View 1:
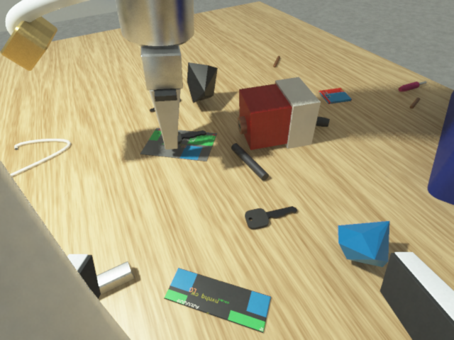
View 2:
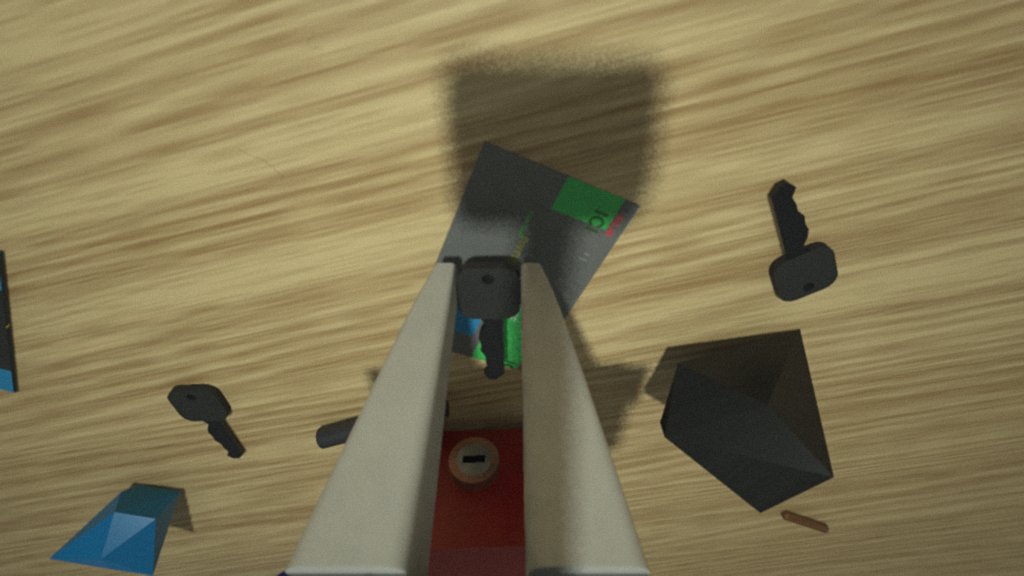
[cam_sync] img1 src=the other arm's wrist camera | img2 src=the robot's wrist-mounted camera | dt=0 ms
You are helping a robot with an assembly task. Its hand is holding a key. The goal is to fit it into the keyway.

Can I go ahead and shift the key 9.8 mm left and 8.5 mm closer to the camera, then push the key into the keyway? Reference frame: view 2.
Yes. It's already straight, so go ahead.
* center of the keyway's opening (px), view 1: (239, 125)
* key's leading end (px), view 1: (206, 132)
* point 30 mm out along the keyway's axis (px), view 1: (215, 129)
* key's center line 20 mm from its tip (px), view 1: (190, 135)
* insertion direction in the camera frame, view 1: [0.98, -0.18, 0.11]
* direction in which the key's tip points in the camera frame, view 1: [0.98, -0.19, 0.11]
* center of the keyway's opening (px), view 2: (473, 459)
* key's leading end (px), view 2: (493, 376)
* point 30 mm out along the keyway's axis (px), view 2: (469, 414)
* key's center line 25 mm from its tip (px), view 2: (490, 327)
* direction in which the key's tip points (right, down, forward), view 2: [0.01, 0.80, 0.61]
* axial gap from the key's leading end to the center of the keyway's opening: 40.4 mm
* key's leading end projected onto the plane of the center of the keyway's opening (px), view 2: (495, 439)
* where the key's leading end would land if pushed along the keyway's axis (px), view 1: (237, 127)
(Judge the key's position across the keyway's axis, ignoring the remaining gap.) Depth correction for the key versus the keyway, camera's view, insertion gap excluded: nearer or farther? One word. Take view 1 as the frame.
nearer
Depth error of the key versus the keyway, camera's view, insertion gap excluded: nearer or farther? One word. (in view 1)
farther
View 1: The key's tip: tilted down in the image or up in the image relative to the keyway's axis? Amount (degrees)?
0°
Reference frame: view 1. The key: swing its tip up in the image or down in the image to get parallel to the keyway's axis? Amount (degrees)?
0°
